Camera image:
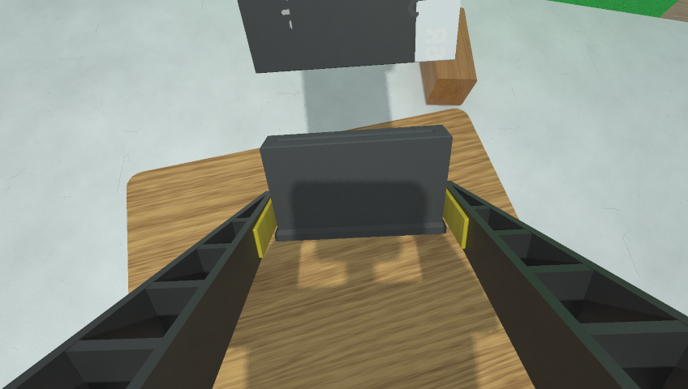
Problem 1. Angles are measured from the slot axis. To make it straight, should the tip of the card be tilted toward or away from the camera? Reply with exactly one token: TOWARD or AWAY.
TOWARD
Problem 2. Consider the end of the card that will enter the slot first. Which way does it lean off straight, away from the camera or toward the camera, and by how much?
Away from the camera, 3°
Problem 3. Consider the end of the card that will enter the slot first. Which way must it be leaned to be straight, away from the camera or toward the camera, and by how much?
Toward the camera, 3°
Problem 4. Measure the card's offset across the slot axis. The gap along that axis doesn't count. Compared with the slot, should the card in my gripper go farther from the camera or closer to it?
It should go farther from the camera.
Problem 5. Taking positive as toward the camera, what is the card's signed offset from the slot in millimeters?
+14.3 mm
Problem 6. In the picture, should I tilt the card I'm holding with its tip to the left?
Yes
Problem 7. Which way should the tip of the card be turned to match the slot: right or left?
Left
